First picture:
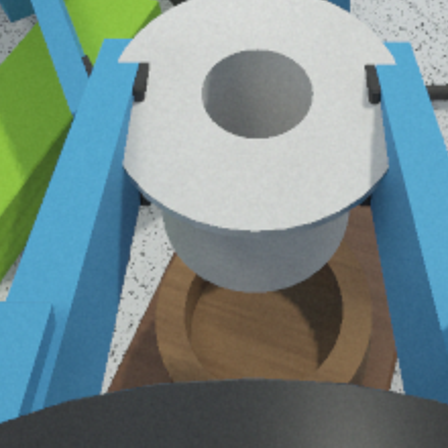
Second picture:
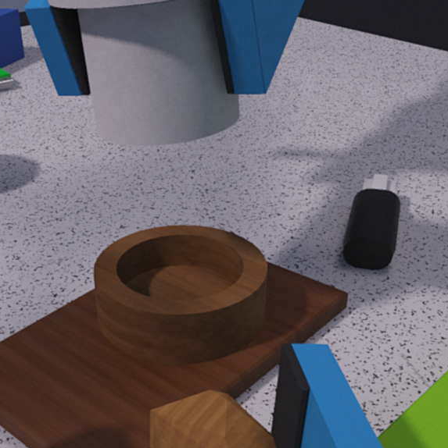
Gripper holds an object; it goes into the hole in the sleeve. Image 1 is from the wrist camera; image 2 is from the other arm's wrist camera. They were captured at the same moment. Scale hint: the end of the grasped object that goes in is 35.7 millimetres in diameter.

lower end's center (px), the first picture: (255, 200)
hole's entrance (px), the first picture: (263, 306)
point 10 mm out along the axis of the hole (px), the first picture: (260, 286)
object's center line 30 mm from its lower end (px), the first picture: (257, 104)
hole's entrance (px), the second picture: (179, 265)
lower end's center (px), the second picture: (167, 121)
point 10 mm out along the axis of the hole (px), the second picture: (178, 234)
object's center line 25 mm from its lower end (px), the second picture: (156, 16)
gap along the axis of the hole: 42.7 mm
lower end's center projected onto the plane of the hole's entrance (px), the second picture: (172, 267)
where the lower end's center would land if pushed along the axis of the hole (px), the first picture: (270, 298)
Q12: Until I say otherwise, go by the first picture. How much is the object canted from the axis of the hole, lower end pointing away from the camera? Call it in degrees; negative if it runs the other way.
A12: 1
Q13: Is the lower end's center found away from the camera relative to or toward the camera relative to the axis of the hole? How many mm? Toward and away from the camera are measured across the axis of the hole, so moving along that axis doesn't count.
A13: away, 1.5 mm
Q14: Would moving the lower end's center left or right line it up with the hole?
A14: left
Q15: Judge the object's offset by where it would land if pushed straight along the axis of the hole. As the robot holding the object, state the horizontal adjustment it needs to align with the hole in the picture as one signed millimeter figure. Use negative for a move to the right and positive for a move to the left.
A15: +1.8 mm
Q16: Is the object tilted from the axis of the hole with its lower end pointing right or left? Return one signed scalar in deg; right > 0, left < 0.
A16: -5
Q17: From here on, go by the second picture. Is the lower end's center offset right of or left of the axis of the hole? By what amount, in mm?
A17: left, 2.1 mm
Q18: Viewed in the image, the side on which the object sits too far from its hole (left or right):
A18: Left
